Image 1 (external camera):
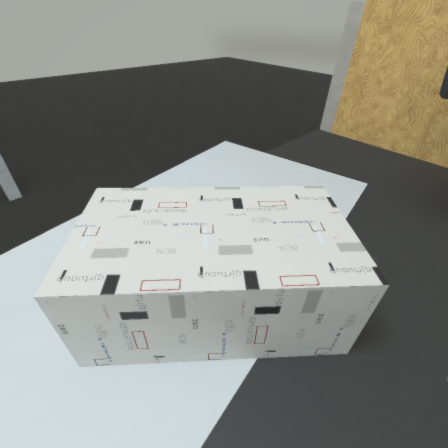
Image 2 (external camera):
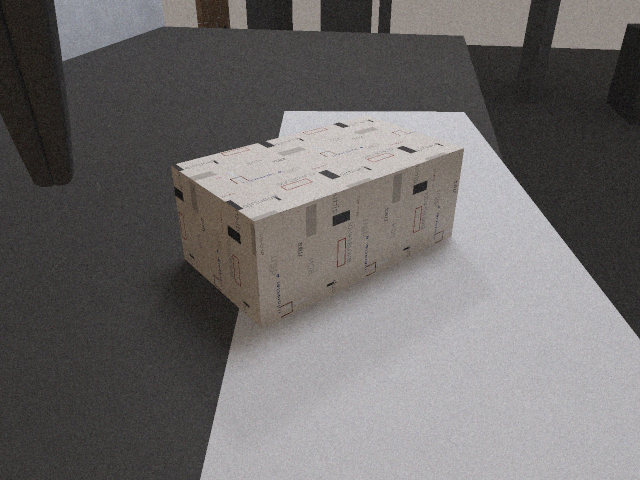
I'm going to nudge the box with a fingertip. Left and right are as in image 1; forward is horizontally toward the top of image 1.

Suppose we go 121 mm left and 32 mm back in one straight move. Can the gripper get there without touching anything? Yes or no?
Yes
